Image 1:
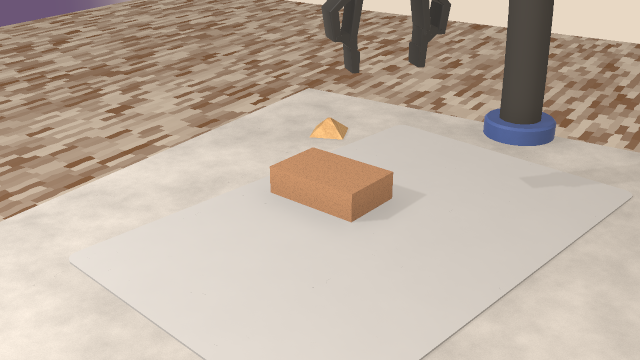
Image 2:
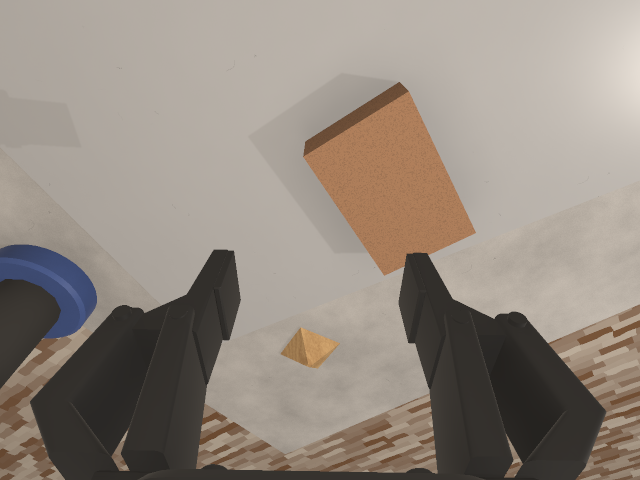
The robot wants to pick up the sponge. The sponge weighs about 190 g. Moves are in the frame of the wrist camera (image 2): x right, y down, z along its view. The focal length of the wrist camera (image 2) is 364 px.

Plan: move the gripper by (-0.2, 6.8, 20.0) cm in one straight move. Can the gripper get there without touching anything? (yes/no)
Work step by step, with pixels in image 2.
Path of the gripper's tip: (319, 277) to (317, 329)
Height above the table: 14.0 cm to 0.9 cm
Nothing is in the way.
Answer: yes
